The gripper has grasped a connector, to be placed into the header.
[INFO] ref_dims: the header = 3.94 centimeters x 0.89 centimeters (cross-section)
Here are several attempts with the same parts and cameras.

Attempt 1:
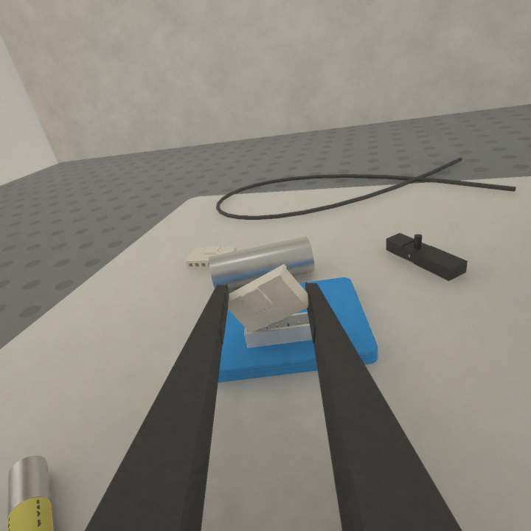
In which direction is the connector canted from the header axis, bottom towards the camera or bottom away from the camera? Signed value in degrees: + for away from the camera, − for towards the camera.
-8.6
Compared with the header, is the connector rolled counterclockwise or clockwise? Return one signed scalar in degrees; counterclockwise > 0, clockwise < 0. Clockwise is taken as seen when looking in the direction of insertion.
-17.4
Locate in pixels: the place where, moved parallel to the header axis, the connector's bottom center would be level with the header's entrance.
(282, 330)
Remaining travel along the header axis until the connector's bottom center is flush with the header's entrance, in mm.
10.2 mm

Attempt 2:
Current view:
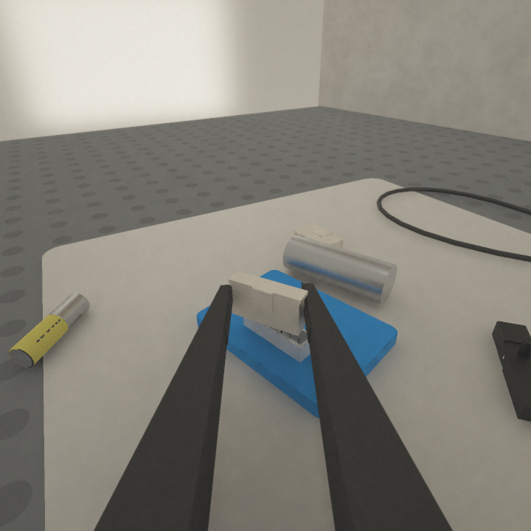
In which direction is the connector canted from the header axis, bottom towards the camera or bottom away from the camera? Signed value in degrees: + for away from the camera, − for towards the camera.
0.0
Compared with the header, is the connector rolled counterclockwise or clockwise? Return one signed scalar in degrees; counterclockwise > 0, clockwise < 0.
15.9
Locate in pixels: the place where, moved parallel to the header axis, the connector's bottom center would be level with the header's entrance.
(267, 325)
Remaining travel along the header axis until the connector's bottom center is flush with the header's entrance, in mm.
4.1 mm

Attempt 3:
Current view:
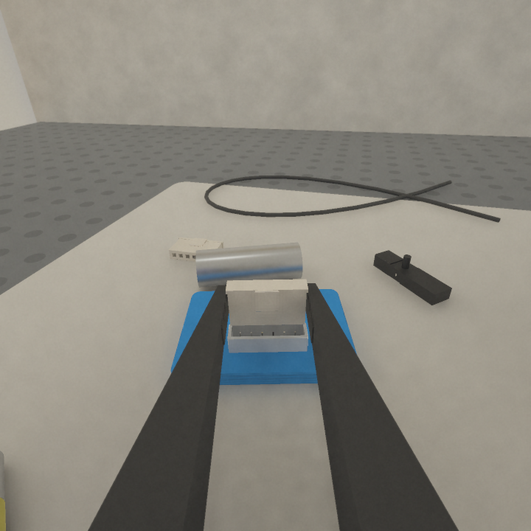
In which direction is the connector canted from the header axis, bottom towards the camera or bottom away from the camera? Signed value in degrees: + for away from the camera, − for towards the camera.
0.0
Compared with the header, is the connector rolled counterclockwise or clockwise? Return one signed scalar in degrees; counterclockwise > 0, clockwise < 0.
0.0
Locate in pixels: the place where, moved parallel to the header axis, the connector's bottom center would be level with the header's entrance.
(267, 330)
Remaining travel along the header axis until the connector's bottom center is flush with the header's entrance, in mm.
7.2 mm

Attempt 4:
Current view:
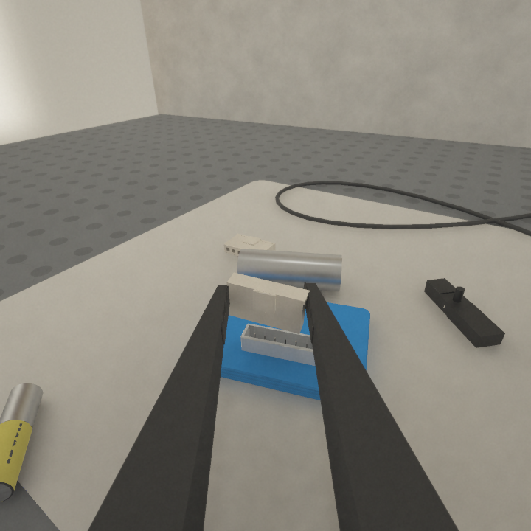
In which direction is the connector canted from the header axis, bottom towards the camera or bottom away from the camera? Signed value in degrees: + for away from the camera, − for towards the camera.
3.7
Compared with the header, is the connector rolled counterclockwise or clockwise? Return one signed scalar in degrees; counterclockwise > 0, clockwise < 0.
-2.1
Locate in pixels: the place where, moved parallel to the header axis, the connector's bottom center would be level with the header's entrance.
(266, 337)
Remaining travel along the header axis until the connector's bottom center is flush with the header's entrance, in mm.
13.0 mm

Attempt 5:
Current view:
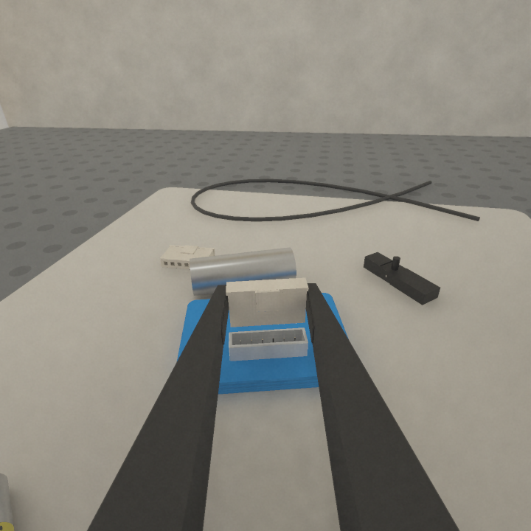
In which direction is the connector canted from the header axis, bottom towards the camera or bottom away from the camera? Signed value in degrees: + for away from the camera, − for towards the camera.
0.0
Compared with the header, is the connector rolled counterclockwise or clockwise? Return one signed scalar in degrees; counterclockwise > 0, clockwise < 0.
0.0
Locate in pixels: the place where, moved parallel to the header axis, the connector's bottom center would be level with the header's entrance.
(267, 337)
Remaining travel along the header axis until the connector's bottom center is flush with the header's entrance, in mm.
12.2 mm

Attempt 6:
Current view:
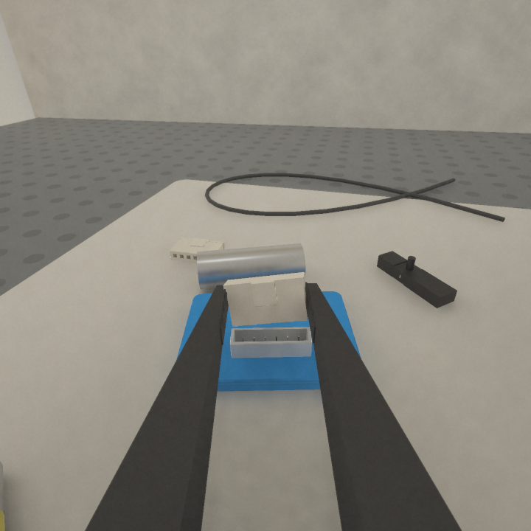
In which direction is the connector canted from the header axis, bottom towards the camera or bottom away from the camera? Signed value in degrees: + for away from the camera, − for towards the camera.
-17.9
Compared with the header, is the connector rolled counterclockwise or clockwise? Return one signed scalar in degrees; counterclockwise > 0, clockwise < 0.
-7.5
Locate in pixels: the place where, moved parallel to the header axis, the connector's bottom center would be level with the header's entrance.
(270, 334)
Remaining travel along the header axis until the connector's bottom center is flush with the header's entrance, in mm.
10.2 mm

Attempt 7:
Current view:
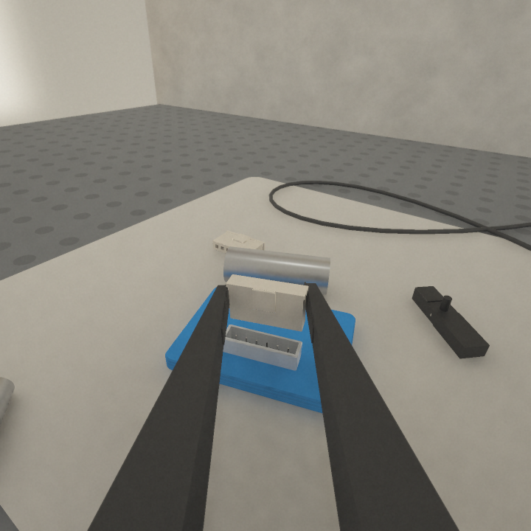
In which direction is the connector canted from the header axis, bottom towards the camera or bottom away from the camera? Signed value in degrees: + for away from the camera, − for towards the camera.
-0.7
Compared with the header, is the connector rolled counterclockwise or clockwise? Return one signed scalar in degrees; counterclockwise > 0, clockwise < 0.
0.7
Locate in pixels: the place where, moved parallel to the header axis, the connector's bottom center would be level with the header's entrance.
(266, 336)
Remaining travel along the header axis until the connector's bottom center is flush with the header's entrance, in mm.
12.1 mm
